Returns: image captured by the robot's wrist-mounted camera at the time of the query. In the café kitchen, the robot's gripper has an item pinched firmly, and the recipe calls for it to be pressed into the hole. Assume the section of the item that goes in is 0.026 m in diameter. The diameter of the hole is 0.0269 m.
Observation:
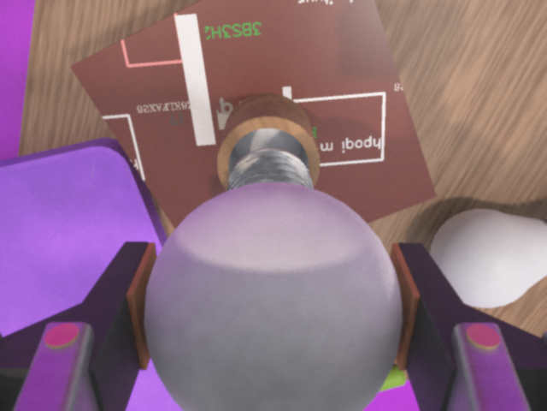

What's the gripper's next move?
It's lined up and straight, so guide it straight in.
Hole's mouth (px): [268, 166]
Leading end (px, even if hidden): [270, 185]
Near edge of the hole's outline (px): [267, 128]
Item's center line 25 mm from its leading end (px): [271, 226]
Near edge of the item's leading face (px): [269, 149]
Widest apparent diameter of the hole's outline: 80 px
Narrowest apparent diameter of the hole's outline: 74 px
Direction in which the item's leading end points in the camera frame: [-0.03, -0.46, 0.89]
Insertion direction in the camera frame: [-0.03, -0.46, 0.89]
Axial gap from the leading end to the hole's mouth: 14.3 mm
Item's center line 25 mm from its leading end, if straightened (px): [271, 226]
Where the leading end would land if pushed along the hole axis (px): [269, 166]
